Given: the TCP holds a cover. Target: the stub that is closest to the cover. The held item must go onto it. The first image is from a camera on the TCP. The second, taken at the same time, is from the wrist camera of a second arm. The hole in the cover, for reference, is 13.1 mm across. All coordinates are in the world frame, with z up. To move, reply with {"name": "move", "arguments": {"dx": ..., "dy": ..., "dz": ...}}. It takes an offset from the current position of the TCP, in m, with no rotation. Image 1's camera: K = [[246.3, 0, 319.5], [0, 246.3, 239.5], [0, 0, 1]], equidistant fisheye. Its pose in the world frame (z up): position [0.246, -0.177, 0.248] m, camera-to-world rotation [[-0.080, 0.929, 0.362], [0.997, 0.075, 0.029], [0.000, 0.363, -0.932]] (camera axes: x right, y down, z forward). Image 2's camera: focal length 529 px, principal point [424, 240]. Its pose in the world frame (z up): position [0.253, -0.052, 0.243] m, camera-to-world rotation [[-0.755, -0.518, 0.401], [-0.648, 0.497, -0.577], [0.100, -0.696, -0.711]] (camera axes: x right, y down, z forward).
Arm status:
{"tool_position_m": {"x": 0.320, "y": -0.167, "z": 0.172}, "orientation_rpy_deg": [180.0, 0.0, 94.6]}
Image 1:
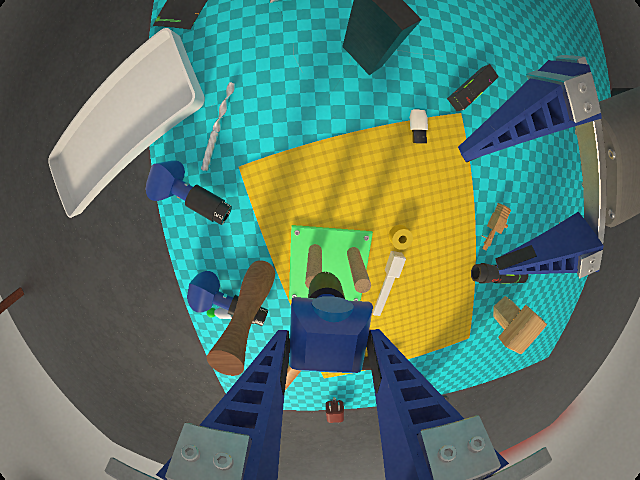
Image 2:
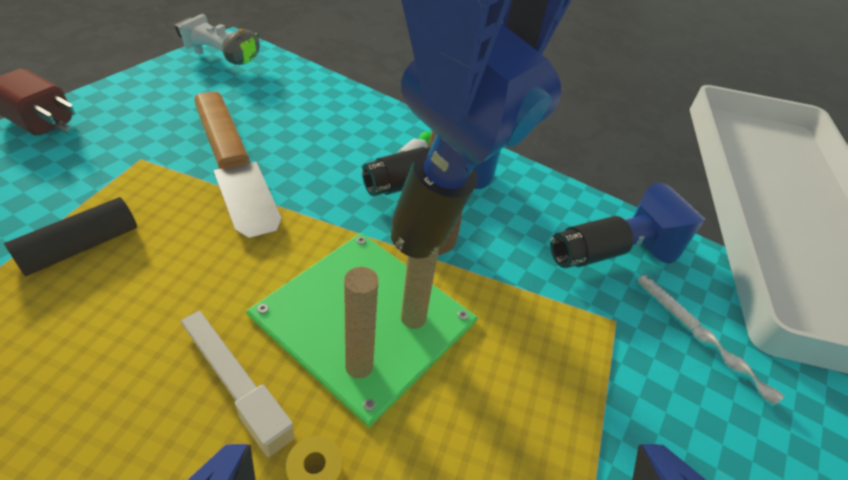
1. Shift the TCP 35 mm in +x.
{"name": "move", "arguments": {"dx": 0.035, "dy": 0.000, "dz": 0.000}}

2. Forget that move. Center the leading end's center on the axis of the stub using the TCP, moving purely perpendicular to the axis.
{"name": "move", "arguments": {"dx": 0.001, "dy": -0.008, "dz": 0.000}}
